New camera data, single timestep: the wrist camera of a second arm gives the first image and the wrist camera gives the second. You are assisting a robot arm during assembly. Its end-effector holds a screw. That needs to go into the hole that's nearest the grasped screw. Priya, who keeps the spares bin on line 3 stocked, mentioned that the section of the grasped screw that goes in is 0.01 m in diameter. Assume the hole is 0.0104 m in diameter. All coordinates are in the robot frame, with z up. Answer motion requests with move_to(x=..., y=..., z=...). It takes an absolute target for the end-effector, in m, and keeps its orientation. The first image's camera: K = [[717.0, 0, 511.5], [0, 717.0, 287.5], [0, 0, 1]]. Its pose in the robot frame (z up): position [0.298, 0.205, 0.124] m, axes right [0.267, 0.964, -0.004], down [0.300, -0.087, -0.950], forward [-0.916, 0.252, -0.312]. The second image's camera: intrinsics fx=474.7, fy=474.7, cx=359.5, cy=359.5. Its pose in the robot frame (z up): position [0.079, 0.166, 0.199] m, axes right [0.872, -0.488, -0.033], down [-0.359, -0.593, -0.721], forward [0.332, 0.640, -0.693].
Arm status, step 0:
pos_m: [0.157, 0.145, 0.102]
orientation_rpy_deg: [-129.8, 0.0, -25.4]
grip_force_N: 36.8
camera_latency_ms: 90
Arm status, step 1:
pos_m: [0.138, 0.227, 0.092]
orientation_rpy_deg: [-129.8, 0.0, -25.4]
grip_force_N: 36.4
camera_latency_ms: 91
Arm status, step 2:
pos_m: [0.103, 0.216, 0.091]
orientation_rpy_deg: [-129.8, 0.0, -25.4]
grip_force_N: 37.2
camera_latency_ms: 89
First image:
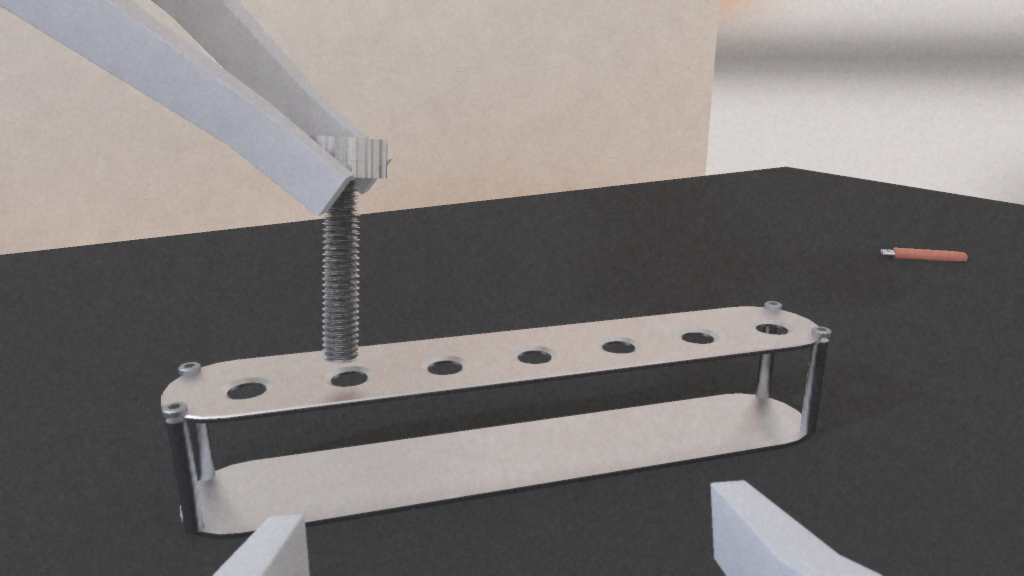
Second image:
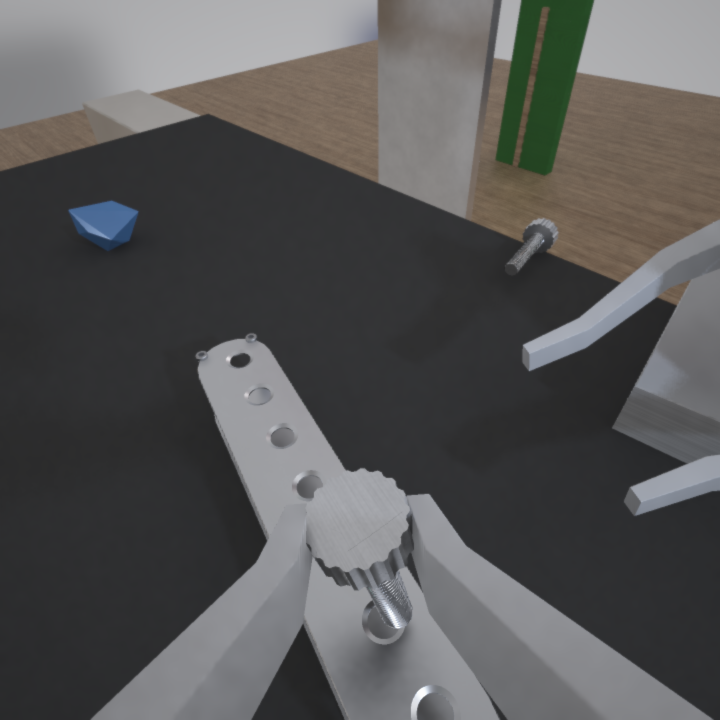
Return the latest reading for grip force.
37.2 N

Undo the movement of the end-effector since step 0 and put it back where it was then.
move_to(x=0.157, y=0.145, z=0.102)
